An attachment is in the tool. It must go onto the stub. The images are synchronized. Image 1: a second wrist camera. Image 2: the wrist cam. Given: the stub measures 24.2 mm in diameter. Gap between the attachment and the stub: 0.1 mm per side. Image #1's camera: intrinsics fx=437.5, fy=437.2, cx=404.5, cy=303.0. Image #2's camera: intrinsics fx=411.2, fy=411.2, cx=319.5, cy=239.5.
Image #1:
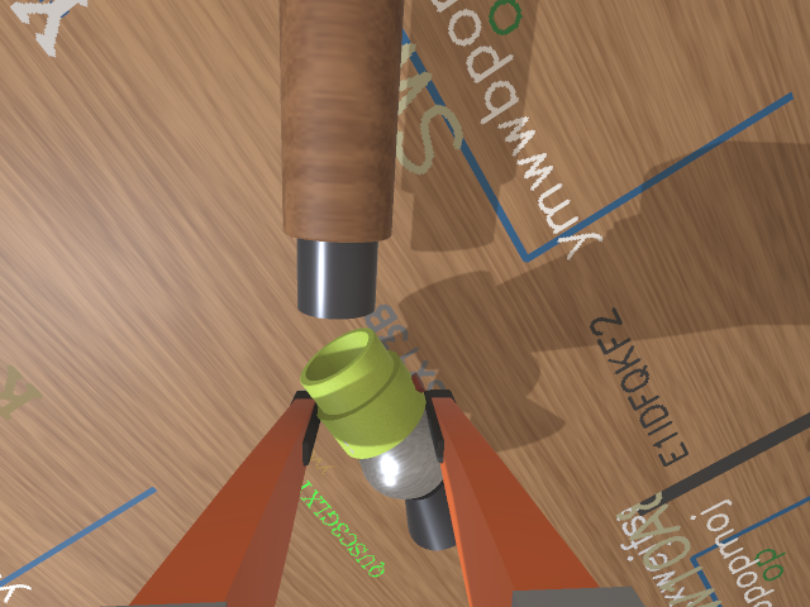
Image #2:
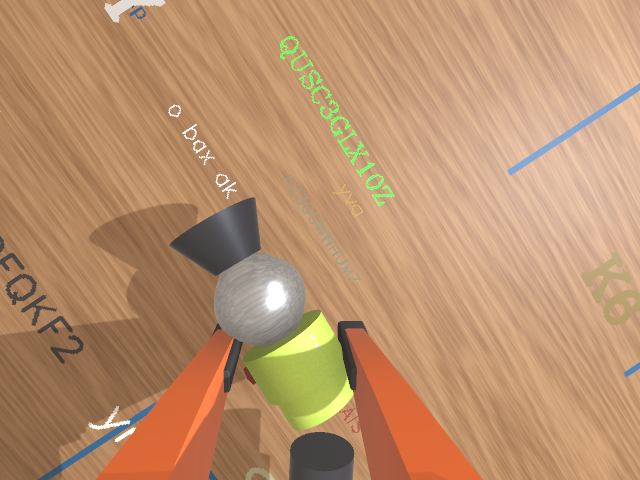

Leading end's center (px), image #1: (336, 355)
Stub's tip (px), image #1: (336, 306)
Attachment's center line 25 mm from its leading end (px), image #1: (375, 408)
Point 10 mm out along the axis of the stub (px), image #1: (336, 336)
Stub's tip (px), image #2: (322, 450)
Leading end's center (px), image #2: (323, 403)
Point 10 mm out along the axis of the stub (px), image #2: (323, 424)
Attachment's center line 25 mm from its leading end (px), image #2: (289, 347)
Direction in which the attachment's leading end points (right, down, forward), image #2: [0.51, 0.86, 0.05]
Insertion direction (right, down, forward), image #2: [-0.05, 0.99, 0.10]
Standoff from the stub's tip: 17.4 mm
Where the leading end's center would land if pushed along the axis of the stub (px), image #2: (321, 446)
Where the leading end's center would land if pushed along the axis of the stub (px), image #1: (337, 304)
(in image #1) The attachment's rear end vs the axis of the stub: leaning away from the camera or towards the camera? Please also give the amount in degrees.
2.3° away
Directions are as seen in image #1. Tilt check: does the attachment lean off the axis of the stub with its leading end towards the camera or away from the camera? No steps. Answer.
Towards
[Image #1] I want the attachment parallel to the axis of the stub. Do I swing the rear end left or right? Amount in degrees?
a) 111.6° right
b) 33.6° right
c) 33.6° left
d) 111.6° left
c
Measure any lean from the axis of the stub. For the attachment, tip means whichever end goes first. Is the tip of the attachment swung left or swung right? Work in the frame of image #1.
It's swung left.
